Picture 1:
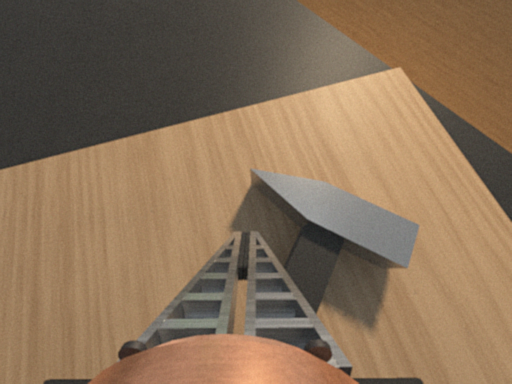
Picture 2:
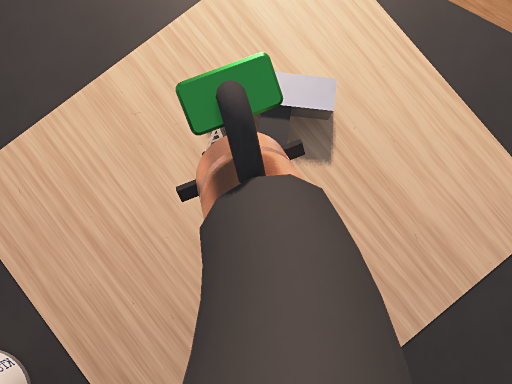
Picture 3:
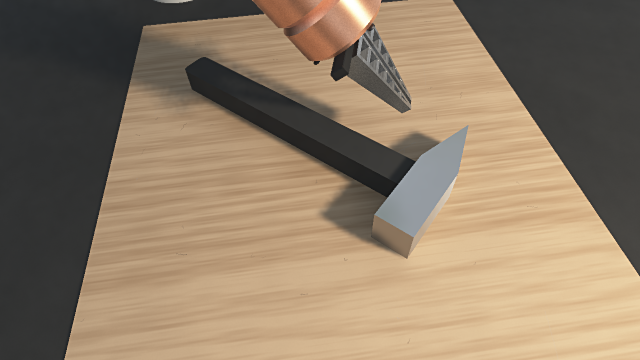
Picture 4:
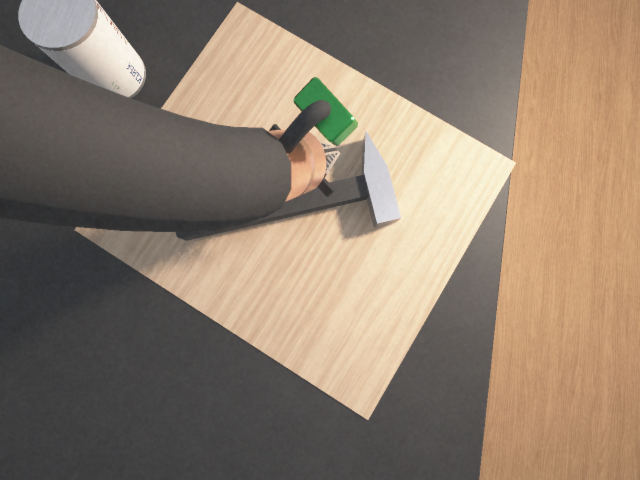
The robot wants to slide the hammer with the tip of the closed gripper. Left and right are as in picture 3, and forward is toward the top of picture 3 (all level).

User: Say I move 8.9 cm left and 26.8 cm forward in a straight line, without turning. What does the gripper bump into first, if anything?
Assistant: The can
